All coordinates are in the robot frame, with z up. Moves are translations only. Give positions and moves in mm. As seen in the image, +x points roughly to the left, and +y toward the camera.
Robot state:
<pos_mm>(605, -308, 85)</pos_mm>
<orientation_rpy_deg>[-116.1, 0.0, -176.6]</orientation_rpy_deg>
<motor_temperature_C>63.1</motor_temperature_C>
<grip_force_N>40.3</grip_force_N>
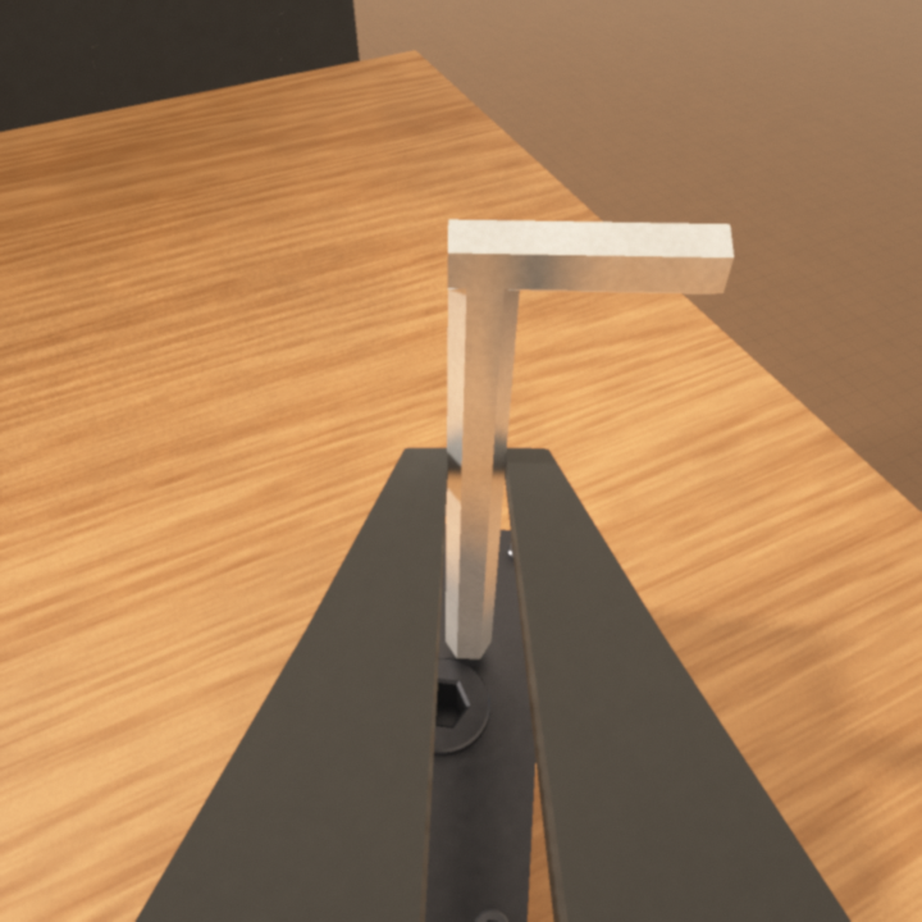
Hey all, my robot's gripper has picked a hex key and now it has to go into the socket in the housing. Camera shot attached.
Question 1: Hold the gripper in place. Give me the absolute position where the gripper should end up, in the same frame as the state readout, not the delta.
(605, -308, 85)
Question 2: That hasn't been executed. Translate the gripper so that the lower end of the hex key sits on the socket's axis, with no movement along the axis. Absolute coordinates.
(609, -297, 85)
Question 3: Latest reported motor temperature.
63.1 C
